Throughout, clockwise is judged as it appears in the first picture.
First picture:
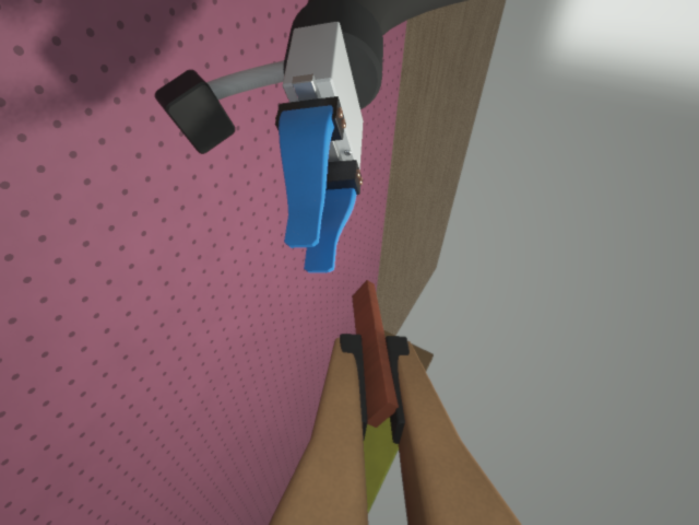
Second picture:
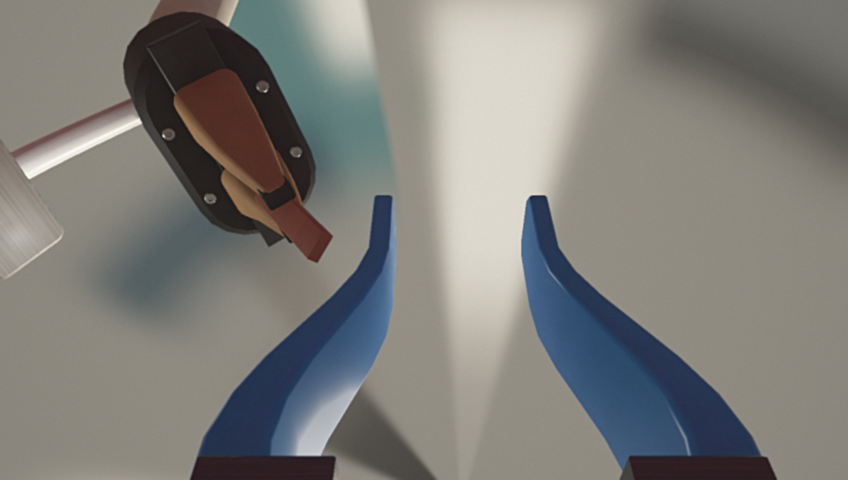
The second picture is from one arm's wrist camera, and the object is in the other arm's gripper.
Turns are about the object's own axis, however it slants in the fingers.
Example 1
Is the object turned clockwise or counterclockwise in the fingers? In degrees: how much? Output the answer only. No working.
32 degrees clockwise

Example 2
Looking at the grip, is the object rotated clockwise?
Yes

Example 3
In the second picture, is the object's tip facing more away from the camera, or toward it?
Toward
